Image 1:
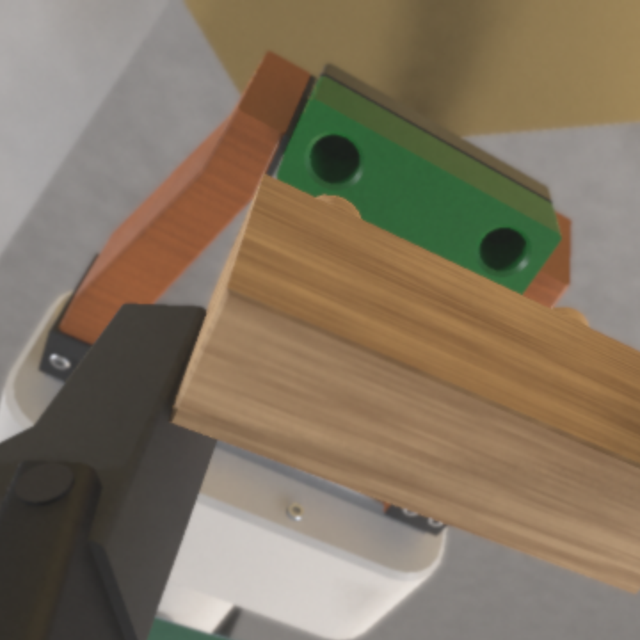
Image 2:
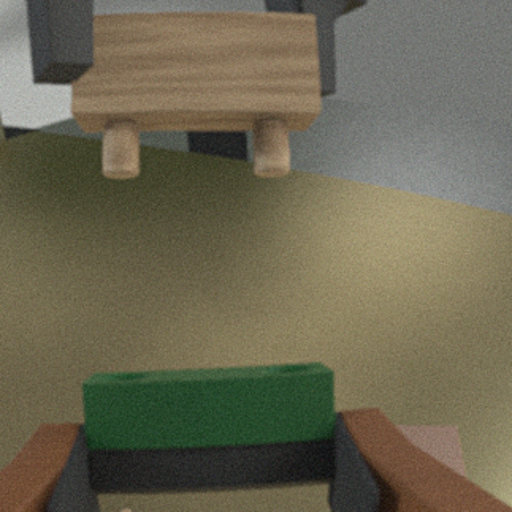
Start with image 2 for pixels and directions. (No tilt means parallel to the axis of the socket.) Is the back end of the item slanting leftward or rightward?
It slants rightward.

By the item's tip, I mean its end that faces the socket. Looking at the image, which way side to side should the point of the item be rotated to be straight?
Right

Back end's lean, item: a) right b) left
a

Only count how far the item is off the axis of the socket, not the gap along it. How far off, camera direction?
10.3 mm too far from the camera.
